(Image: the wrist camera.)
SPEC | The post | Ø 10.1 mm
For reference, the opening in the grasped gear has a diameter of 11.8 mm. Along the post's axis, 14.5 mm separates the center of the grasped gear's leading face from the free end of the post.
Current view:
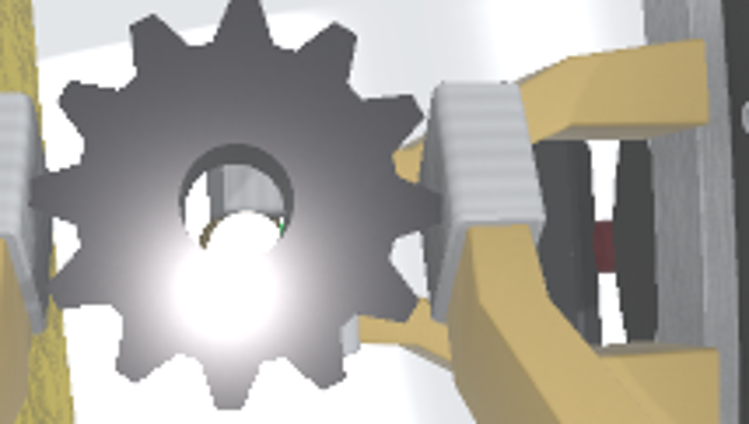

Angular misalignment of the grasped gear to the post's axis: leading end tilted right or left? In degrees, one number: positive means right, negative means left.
-1

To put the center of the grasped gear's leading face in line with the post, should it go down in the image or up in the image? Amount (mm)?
Down, 4 mm

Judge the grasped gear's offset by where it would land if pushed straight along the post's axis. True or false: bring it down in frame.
True
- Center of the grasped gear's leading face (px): (234, 213)
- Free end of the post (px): (246, 251)
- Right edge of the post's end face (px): (285, 251)
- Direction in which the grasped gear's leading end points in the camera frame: [-0.05, 0.09, 0.99]
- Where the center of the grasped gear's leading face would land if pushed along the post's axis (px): (235, 218)
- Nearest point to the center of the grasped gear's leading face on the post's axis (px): (247, 249)
